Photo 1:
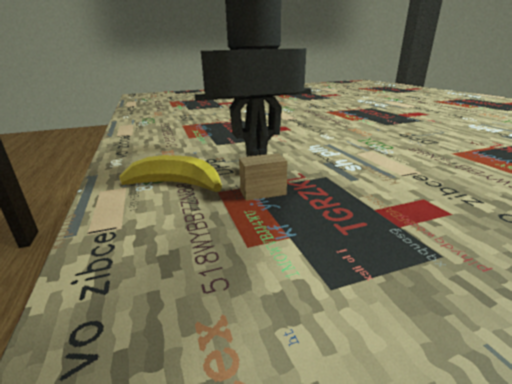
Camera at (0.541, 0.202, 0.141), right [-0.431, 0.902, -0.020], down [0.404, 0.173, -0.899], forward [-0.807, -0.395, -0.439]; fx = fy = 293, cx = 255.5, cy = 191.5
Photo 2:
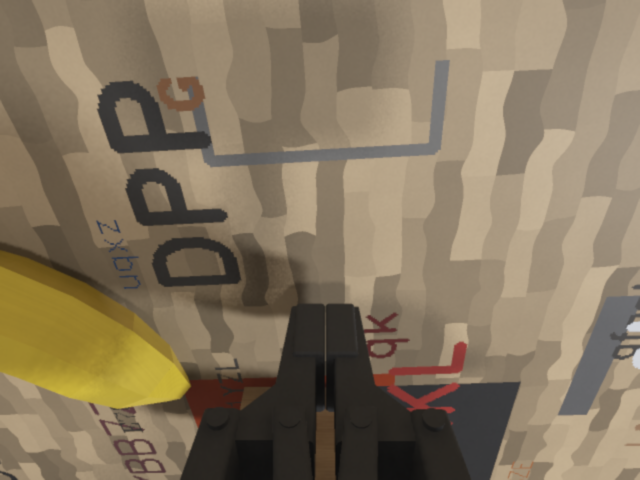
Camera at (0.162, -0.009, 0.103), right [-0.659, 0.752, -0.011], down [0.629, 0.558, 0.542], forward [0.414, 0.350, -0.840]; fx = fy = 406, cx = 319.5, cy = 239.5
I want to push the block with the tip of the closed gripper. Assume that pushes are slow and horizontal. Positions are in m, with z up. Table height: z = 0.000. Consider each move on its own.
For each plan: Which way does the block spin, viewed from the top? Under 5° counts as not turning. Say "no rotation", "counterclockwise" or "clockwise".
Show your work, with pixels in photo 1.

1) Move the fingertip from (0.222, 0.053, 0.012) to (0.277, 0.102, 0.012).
Center of mass: (262, 176)
Path: (260, 161) to (280, 184)
Looking along the push, its line passes 0.016 m left of the center of mass.
Pushing on the left turns it clockwise.
Answer: clockwise

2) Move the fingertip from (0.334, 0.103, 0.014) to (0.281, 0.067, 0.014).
Center of mass: (262, 176)
Path: (258, 206) to (249, 179)
Looking along the push, its line passes 0.014 m left of the center of mass.
Pushing on the left turns it clockwise.
Answer: clockwise
